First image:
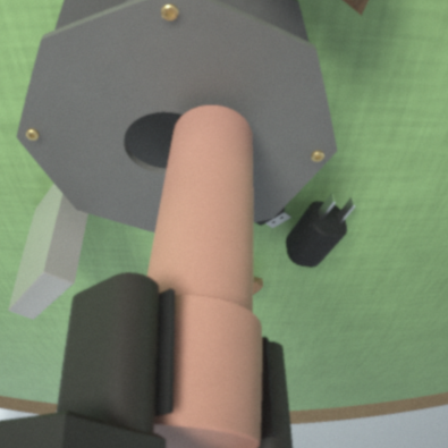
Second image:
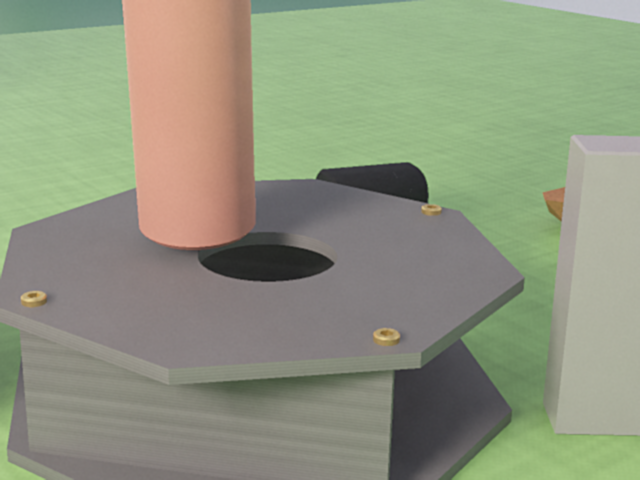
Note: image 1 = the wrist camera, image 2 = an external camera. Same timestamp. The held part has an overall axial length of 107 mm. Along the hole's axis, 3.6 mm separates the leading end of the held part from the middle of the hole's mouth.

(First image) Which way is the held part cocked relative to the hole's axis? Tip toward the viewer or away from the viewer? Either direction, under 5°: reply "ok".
ok
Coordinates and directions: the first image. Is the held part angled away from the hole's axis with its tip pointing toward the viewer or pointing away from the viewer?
away
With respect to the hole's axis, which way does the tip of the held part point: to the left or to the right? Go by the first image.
right
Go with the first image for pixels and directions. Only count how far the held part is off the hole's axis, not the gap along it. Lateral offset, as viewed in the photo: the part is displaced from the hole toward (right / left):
Right
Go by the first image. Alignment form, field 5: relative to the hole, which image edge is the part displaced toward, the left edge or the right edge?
Right edge
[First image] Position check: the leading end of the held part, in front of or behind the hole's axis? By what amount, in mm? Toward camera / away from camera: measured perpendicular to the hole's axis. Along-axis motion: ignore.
9.7 mm in front
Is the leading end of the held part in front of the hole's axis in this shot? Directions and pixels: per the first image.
yes
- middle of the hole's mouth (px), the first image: [166, 145]
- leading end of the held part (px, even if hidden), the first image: [213, 134]
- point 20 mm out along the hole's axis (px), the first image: [163, 184]
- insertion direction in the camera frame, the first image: [0.03, -0.72, 0.70]
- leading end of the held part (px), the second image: [198, 227]
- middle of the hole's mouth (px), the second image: [267, 255]
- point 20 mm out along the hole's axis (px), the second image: [268, 175]
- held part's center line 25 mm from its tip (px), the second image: [193, 131]
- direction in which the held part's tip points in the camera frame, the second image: [0.00, 0.90, 0.43]
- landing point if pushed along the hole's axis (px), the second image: [198, 241]
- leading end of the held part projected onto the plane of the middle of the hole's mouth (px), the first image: [213, 128]
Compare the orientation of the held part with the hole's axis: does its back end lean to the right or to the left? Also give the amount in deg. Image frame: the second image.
1° left
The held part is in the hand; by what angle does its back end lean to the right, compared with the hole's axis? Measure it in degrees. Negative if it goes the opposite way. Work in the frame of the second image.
-1
